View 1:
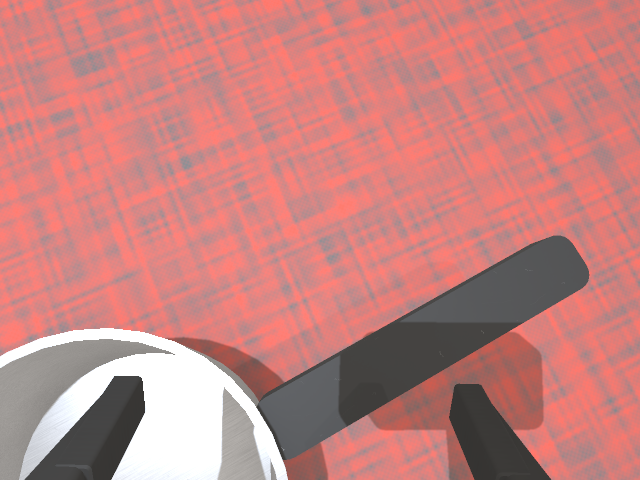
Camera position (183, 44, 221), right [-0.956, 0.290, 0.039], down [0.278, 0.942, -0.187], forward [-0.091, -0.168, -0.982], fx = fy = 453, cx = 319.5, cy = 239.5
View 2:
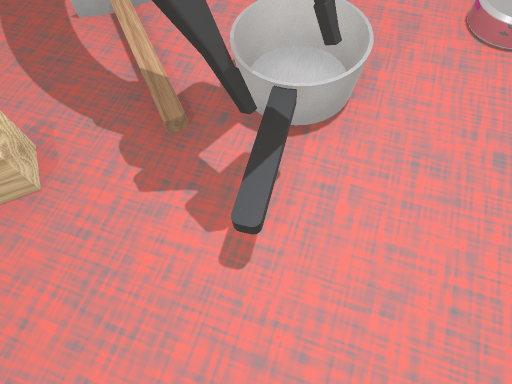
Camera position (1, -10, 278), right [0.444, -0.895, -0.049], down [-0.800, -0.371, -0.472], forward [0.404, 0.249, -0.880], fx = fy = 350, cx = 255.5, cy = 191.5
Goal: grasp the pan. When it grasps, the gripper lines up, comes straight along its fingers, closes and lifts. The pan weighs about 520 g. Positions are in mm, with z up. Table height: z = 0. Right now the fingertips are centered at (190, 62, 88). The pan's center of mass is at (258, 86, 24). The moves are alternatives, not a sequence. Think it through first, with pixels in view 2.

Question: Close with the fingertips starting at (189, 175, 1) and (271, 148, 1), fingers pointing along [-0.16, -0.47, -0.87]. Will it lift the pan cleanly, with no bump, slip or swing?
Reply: Open fingertips: (189, 107) and (248, 64)
Their height above the table: 1 mm
Way in: a finger hits the hammer at (173, 88).
Answer: No

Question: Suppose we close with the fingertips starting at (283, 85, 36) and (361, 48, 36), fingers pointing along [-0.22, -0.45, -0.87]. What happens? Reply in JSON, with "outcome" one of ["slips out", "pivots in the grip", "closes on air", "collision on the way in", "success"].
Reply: Open fingertips: (307, 46) and (367, 9)
Their height above the table: 36 mm
Way in: clear.
The fingers overlap it by 31 mm from their tips.
Width at the pads: 7 mm
Once gripped, the pads press on it about 5° from head-on.
Weight: about 520 g
Center of mass: (296, 71)
That's more twist than the pads can resist.
Answer: {"outcome": "pivots in the grip"}

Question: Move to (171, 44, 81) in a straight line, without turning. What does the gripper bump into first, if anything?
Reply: Path of the gripper's tip: (293, 74) to (306, 106)
Height above the table: 88 mm to 81 mm
Nothing is in the way.
Answer: Nothing
